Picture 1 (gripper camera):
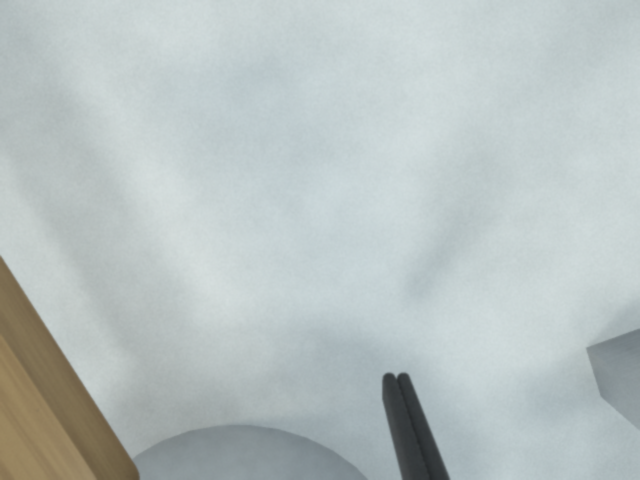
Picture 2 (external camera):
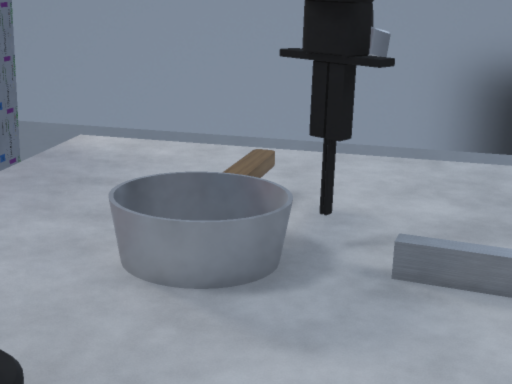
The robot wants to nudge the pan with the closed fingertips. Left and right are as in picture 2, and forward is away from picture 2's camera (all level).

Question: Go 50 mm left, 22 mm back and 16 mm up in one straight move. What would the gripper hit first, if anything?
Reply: The pan
